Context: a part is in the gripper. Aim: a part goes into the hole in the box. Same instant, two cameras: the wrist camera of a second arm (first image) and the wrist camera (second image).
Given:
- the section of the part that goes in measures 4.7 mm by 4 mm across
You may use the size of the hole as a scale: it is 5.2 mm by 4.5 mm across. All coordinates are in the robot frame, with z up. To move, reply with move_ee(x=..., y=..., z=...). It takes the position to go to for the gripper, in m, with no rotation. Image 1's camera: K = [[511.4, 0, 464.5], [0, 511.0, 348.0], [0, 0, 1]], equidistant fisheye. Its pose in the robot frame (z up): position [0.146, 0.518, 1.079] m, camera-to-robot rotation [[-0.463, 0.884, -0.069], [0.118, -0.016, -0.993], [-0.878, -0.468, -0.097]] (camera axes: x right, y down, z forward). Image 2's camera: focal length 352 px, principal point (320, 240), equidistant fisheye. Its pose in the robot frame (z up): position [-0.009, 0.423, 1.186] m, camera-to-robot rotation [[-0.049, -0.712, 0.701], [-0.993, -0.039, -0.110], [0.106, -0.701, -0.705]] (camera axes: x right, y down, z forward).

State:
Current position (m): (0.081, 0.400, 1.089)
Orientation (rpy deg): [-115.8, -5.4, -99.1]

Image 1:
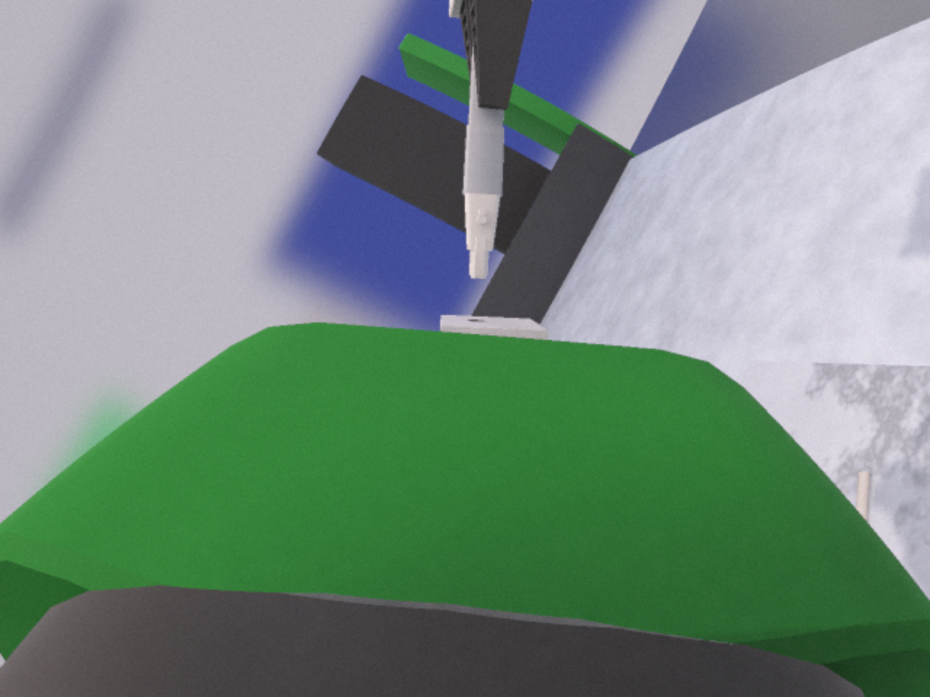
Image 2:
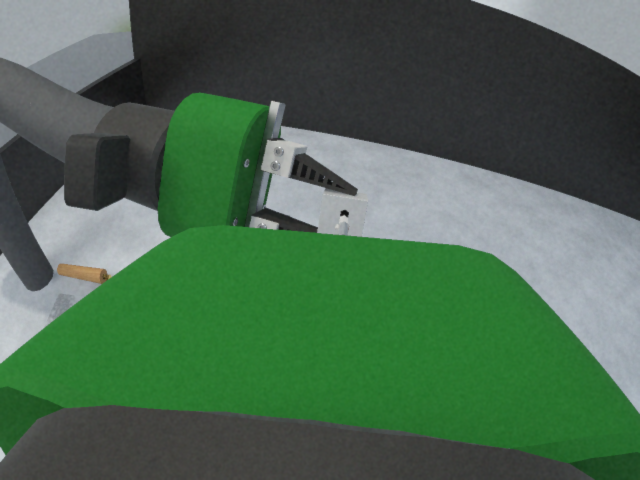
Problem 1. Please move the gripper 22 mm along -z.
move_ee(x=0.081, y=0.400, z=1.067)

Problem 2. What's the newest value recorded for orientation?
[-115.8, -5.4, -99.1]
